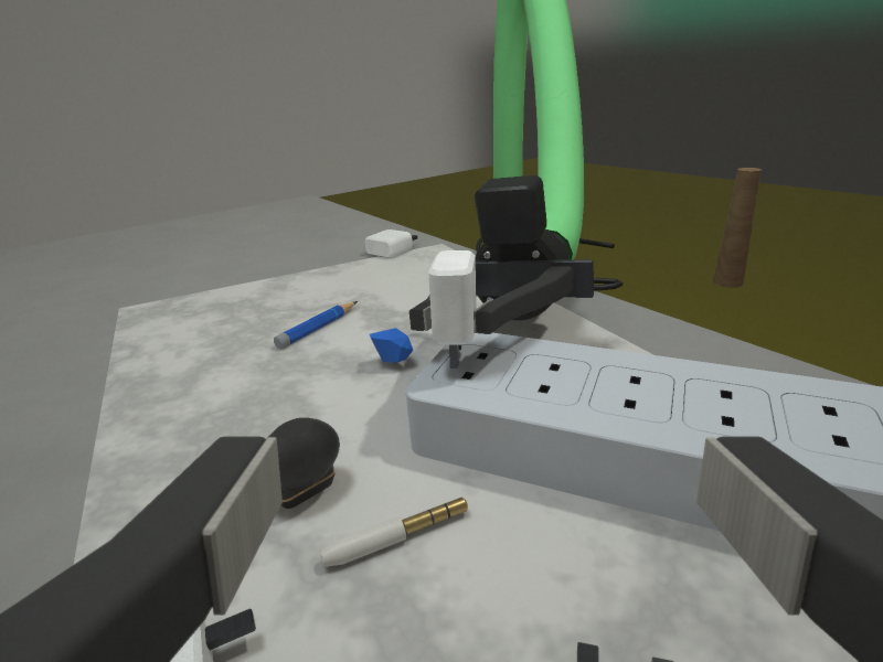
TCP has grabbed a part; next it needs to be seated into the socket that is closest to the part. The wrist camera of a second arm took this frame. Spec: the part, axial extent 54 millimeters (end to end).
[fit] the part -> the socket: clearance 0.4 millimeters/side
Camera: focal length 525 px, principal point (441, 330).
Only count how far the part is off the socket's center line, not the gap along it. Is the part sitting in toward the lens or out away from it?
out
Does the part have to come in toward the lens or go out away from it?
in
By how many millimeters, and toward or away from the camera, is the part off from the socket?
2.4 mm away from the camera.
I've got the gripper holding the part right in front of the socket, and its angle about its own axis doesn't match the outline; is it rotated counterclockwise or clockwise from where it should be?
It's rotated 18° counterclockwise from where it should be.
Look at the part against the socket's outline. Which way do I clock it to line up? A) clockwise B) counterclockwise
A
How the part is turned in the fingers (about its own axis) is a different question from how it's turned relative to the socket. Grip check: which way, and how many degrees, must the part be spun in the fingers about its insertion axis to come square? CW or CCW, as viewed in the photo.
CW 18°
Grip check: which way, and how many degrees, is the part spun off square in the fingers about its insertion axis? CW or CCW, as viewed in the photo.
CCW 18°
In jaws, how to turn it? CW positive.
+18°
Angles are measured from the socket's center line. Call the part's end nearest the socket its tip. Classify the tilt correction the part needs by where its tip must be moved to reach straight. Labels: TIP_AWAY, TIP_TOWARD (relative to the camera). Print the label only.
TIP_AWAY
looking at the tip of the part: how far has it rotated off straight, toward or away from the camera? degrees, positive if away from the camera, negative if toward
-3°
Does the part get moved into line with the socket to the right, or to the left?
right
